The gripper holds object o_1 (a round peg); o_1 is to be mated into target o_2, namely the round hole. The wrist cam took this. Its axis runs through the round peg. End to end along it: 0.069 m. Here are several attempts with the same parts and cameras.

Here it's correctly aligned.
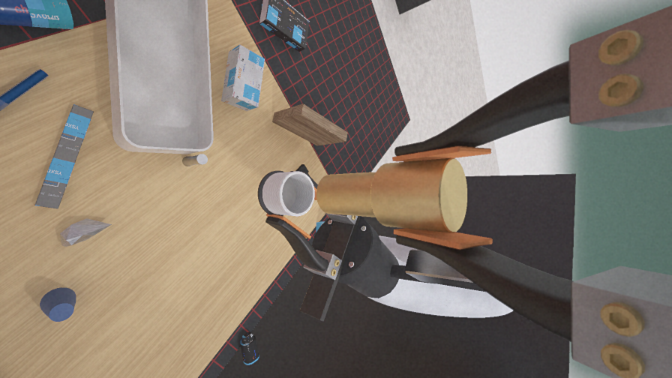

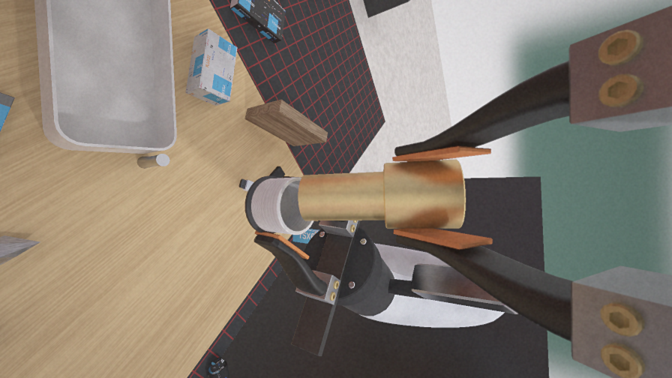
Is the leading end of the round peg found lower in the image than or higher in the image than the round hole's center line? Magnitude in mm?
higher, 4 mm
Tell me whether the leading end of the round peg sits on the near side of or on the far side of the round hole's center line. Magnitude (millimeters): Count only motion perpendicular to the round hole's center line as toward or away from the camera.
near side, 1 mm
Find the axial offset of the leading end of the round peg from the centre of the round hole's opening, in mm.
5 mm

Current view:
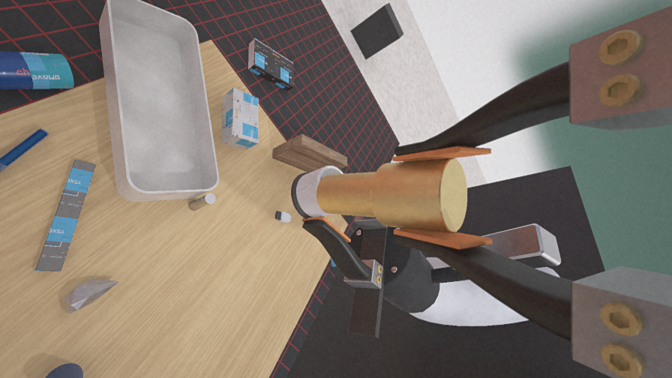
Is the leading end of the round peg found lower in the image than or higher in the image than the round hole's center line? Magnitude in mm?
lower, 2 mm
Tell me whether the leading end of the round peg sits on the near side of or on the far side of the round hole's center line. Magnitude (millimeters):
near side, 9 mm
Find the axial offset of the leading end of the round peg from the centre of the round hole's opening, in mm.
3 mm
